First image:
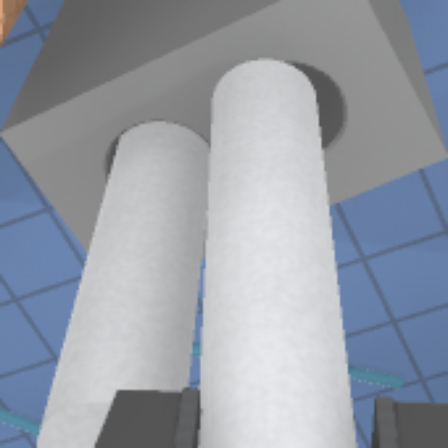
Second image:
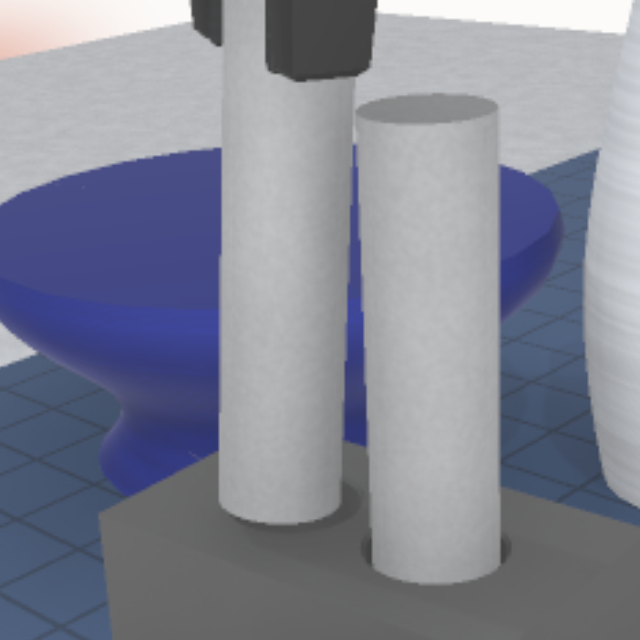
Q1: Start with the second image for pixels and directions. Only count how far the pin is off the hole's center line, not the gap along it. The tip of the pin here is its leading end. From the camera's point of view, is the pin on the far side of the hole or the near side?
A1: The near side
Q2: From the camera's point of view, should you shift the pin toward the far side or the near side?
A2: The far side
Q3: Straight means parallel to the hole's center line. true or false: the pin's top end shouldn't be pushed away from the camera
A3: true
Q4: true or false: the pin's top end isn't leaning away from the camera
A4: false
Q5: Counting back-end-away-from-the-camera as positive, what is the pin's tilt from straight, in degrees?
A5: 4 degrees
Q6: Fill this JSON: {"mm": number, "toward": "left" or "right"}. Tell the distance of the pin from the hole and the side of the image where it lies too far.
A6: {"mm": 1.6, "toward": "left"}
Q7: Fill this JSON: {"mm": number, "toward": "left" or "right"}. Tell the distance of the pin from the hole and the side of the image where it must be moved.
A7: {"mm": 1.6, "toward": "right"}
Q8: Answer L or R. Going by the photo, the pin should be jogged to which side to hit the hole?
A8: R
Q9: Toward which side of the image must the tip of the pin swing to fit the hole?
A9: Right
